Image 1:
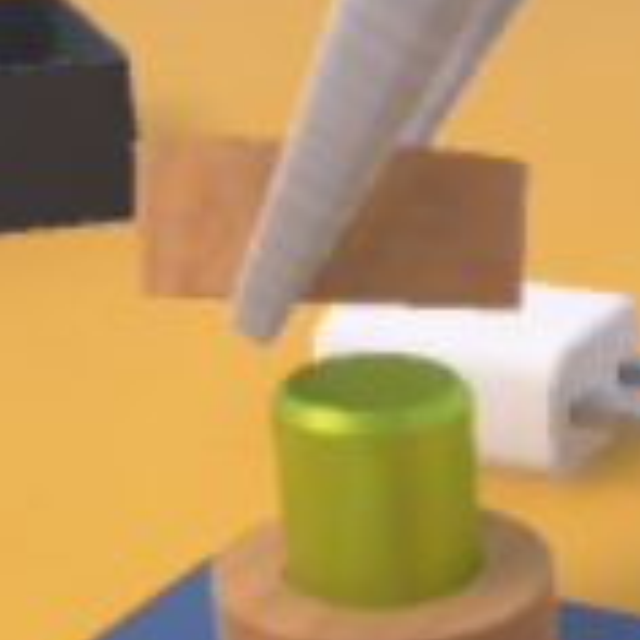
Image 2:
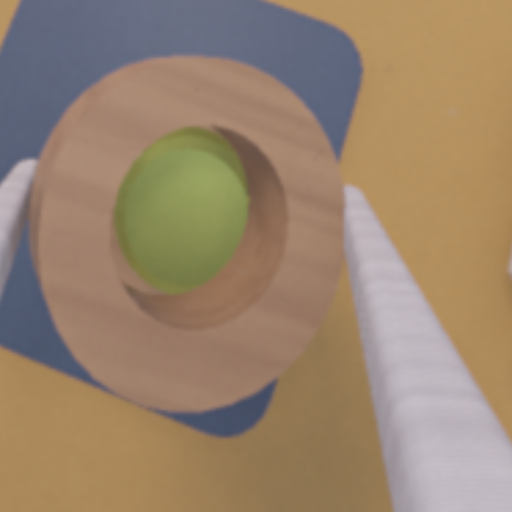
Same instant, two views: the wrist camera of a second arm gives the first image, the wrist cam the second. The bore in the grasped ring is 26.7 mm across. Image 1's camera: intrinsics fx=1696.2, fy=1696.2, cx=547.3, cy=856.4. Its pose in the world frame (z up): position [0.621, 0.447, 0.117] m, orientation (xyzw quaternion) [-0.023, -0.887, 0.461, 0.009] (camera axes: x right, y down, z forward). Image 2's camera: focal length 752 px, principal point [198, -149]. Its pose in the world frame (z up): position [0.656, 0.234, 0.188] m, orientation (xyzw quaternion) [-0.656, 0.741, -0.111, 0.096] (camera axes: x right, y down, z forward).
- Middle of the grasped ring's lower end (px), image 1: [333, 303]
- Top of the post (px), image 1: [371, 380]
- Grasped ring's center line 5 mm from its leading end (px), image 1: [333, 259]
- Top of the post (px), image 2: [186, 216]
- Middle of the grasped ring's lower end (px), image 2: [171, 203]
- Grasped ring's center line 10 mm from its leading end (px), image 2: [189, 215]
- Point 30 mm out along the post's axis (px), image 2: [184, 254]
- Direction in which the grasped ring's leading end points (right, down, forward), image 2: [-0.30, 0.25, 0.92]
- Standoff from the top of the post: 10 mm
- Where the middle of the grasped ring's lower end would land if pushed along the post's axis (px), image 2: [173, 193]
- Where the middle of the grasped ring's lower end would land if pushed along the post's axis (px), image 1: [340, 386]
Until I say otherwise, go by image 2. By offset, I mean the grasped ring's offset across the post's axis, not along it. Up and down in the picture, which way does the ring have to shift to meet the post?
Down
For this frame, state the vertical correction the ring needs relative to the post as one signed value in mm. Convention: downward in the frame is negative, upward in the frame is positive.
-4 mm
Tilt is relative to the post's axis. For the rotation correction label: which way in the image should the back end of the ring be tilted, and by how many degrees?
Left, 17°
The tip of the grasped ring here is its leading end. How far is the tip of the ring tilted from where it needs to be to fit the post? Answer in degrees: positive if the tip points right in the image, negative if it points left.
-17°
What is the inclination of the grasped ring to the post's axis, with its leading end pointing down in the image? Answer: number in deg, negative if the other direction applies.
-1
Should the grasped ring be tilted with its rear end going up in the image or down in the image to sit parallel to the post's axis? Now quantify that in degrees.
1 degree up
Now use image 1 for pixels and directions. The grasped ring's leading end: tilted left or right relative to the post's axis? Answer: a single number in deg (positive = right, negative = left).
-5
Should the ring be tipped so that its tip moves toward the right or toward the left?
Its tip should move toward the right.
